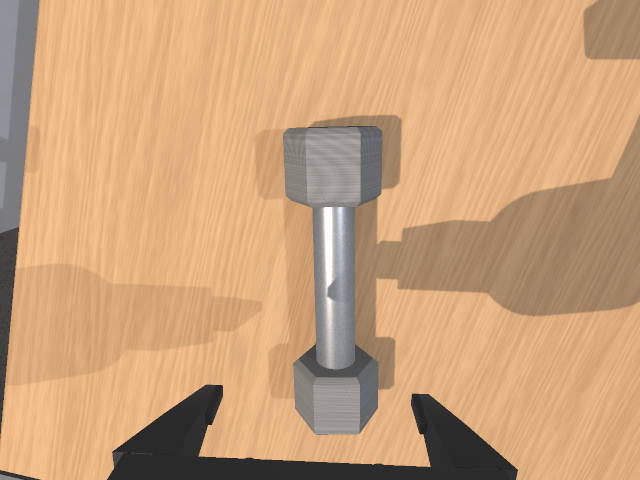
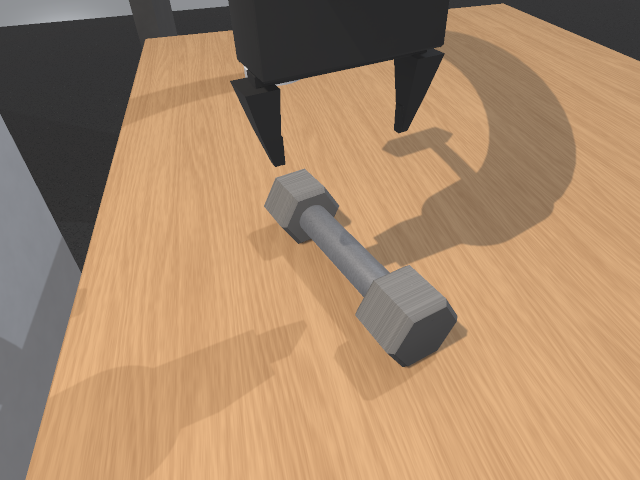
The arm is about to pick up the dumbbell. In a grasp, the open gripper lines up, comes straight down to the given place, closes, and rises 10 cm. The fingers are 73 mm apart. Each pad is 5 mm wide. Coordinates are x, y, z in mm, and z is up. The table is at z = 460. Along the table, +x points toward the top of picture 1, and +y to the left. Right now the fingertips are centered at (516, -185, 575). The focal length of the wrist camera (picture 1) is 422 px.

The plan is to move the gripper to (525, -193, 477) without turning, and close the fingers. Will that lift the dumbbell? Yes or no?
Yes

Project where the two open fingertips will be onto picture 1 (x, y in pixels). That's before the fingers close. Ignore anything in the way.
(274, 277) and (394, 282)

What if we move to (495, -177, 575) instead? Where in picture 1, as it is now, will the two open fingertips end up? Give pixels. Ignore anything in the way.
(208, 434) and (389, 442)

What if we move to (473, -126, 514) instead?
(149, 387) and (279, 393)

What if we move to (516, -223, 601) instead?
(319, 438) and (541, 448)

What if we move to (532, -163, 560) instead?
(177, 332) and (354, 340)

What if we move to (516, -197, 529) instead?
(270, 333) and (418, 339)

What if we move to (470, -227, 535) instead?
(329, 420) and (473, 426)

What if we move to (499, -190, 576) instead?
(237, 428) and (421, 437)

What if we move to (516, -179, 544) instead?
(227, 348) and (385, 355)
